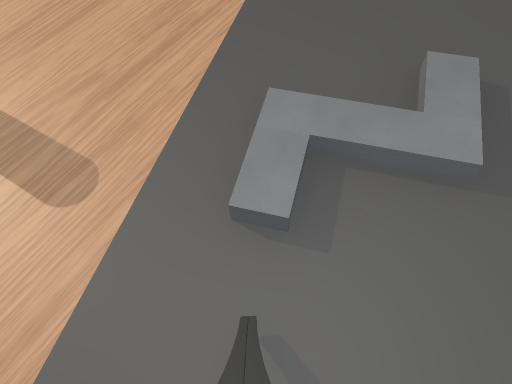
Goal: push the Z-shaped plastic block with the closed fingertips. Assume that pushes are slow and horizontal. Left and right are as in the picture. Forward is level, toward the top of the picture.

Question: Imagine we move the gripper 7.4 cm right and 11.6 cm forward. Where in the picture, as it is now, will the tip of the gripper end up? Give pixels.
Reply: (384, 106)

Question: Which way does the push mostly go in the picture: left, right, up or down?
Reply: up

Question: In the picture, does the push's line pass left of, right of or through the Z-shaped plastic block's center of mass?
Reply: Through it

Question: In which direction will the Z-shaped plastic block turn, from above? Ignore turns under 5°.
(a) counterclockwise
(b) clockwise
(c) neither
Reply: c

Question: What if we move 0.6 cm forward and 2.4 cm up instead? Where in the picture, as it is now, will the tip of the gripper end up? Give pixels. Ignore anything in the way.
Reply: (245, 284)

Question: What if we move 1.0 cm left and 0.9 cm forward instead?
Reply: (223, 299)
